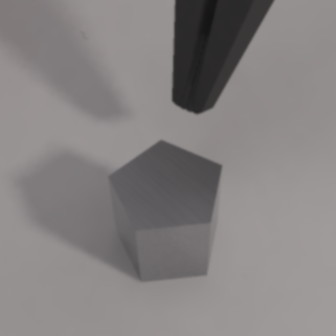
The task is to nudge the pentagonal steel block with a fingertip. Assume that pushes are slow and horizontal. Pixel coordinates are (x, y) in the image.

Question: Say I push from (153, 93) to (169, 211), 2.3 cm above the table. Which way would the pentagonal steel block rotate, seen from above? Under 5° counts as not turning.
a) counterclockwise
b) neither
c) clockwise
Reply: b

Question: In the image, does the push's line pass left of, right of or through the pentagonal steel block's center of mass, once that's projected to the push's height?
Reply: Through it

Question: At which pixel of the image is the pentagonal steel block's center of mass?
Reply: (168, 214)

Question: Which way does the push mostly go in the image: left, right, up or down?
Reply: down
